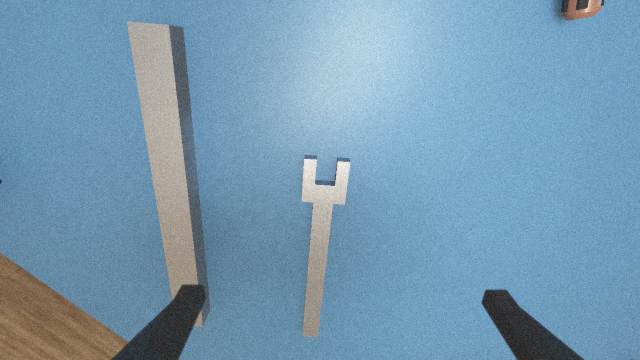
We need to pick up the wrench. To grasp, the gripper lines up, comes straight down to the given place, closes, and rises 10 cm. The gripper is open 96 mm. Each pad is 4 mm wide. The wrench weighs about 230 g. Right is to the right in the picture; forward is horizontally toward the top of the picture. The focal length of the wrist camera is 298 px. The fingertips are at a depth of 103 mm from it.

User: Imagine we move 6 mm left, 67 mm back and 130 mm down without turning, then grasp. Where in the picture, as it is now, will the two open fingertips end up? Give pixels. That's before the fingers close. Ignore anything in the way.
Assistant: (265, 236) and (380, 238)

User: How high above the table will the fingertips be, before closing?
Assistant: 6 mm

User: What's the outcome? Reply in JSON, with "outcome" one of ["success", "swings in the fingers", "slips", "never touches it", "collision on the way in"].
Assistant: {"outcome": "success"}

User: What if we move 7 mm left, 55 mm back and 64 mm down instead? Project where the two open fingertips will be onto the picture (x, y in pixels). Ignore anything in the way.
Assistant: (244, 281) and (400, 284)

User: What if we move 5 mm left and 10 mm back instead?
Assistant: (195, 312) and (461, 316)

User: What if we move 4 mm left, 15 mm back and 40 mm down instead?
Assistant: (231, 253) and (427, 257)

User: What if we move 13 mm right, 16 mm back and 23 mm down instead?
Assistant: (259, 280) and (478, 284)

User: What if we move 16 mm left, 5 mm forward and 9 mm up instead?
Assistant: (141, 300) and (448, 305)

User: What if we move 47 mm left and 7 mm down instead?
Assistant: (85, 277) and (346, 281)

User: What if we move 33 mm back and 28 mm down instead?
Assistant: (236, 300) and (438, 303)

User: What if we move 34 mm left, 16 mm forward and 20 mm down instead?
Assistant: (128, 221) and (378, 225)
